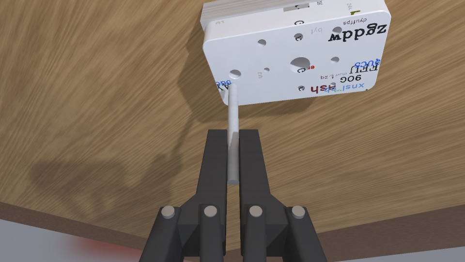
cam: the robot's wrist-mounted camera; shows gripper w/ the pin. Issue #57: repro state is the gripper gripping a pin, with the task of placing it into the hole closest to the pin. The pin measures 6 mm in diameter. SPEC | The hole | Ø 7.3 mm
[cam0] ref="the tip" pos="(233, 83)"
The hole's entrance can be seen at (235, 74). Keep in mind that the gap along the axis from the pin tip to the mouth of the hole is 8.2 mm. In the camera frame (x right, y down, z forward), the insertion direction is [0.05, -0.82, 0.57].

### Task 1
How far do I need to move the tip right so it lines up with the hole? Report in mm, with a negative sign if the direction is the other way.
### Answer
0.8

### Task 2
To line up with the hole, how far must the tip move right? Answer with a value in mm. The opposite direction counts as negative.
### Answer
0.8

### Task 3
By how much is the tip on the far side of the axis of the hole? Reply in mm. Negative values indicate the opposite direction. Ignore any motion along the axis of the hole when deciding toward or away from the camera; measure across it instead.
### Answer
0.1

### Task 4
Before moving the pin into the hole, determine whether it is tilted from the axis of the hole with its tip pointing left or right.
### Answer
left

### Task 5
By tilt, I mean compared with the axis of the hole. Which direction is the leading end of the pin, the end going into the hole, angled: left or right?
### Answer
left

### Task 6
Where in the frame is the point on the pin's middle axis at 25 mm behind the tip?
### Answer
(233, 114)

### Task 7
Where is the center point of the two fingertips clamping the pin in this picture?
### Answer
(233, 145)

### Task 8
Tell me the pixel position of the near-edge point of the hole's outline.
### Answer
(235, 70)

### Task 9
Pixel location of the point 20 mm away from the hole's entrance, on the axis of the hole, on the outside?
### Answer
(233, 97)

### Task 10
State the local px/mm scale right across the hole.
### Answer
1.5

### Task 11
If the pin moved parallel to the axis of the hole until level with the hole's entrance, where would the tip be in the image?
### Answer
(233, 74)

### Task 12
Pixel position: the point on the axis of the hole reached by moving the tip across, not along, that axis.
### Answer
(234, 83)
